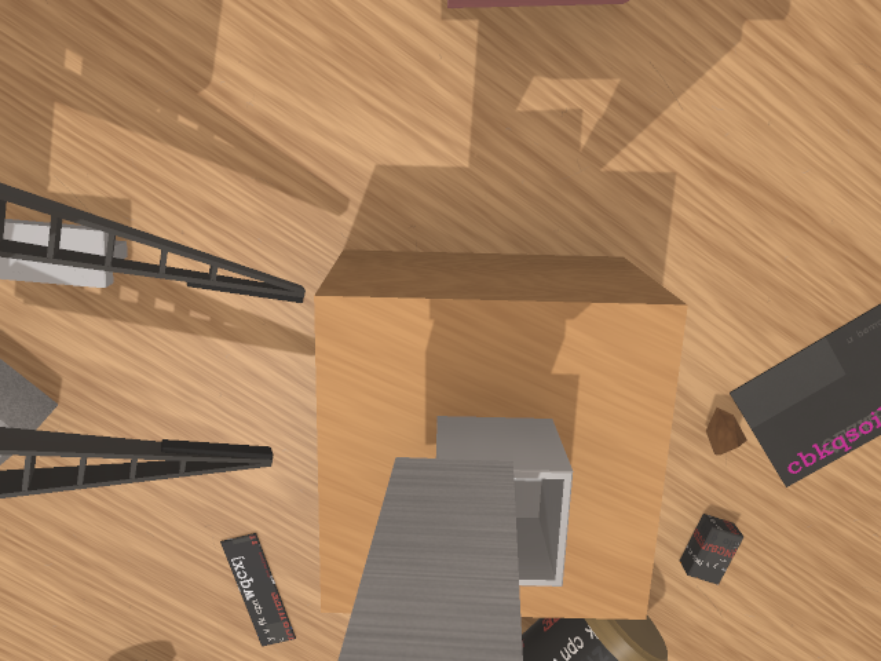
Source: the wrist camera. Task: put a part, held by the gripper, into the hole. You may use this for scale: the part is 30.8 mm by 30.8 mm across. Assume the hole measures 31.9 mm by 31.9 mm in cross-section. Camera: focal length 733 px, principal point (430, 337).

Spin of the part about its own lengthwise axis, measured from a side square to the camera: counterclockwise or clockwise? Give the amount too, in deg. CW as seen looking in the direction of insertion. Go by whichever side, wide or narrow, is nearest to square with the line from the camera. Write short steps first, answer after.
Across its leading end, its midline runs from (396, 508) to (511, 513)
Square to the camera, that would run from (396, 503) to (510, 517)
So it's rolled about 5° counterclockwise
So: Counterclockwise, 5 degrees
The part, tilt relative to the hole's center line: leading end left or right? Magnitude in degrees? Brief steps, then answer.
Leading end at (453, 510)
50 mm back along its center line: (440, 639)
If it were straight, that would be at (461, 638)
The difference has a component of 20.7 px left
At about 4.91 px/mm, that's 20.7 / 4.91 = 4.2 mm
Its rear end leans asin(4.2 / 50) = 5° that way, so its leading end points right
So: Right, 5 degrees
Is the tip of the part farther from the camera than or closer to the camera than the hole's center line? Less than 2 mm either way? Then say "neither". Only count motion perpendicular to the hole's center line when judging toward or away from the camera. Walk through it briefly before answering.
Leading end at (453, 510), hole at (502, 529)
Gap along the axis ≈ 3.9 mm
Pushed straight in, it lands at (453, 503)
Its miss has a component of 31.7 px closer to the camera
Scale that way ≈ 3.21 px/mm
Offset = 31.7 / 3.21 = 9.9 mm
So: Closer
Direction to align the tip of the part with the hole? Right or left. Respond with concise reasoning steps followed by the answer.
Leading end at (453, 510), hole at (502, 529)
Gap along the axis ≈ 3.9 mm
Pushed straight in, it lands at (453, 503)
Its miss has a component of 45.6 px left
Scale that way ≈ 3.63 px/mm
Offset = 45.6 / 3.63 = 12.6 mm
So: Right
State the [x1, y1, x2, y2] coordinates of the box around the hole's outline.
[443, 476, 564, 580]
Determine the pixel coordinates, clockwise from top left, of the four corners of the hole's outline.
(446, 476), (564, 479), (555, 580), (443, 577)
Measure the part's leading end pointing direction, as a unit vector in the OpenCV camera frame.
[0.08, -0.30, 0.95]
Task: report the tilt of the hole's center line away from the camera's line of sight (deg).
32 degrees
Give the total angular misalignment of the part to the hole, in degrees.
5 degrees
